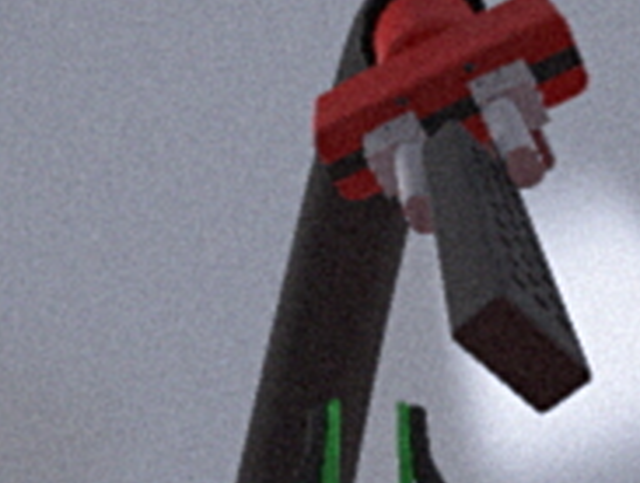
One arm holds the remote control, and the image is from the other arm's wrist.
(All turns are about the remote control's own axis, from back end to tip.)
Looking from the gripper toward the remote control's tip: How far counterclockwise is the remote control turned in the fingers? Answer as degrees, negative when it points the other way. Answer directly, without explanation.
-18

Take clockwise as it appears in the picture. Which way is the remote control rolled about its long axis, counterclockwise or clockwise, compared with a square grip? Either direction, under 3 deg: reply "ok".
Counterclockwise

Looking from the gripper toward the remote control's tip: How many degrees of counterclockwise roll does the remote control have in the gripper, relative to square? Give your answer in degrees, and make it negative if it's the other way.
-18

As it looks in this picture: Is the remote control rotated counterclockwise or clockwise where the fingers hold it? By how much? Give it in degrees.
18 deg counterclockwise
